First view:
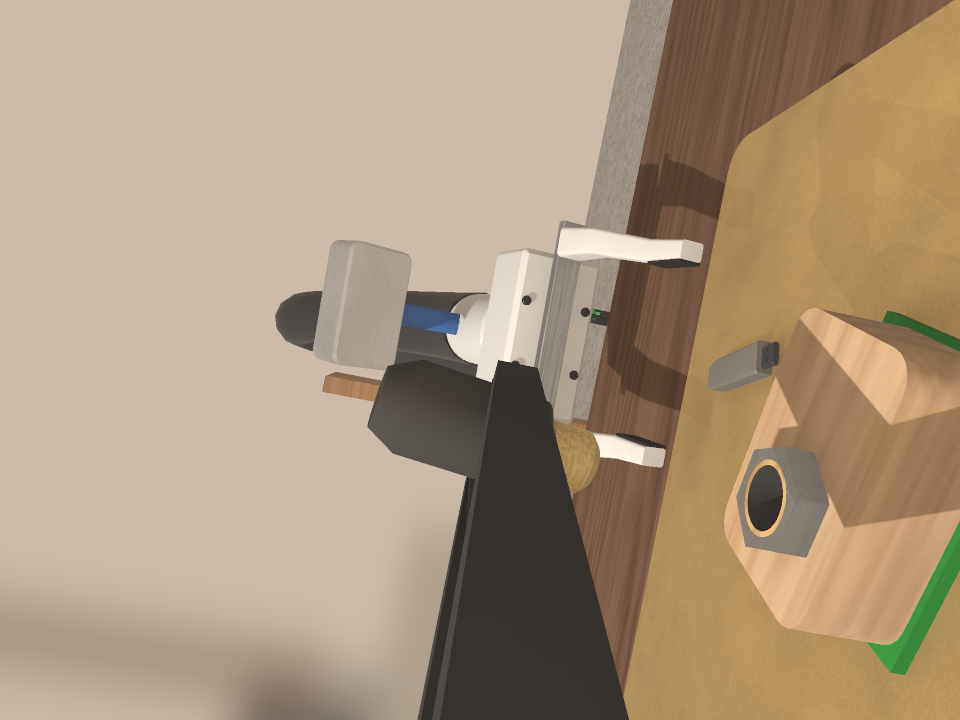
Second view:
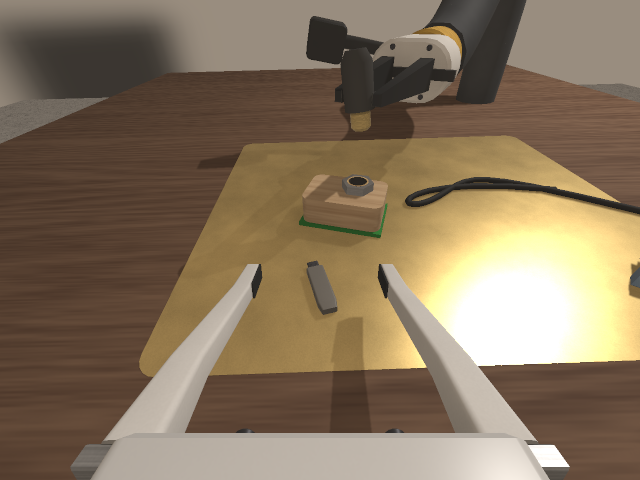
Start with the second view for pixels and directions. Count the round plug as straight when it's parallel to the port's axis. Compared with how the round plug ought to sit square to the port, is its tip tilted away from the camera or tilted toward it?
Toward it

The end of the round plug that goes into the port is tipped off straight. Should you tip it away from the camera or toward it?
away

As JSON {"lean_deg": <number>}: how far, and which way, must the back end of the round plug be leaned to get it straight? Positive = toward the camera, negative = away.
{"lean_deg": 4}

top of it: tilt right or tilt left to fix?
right
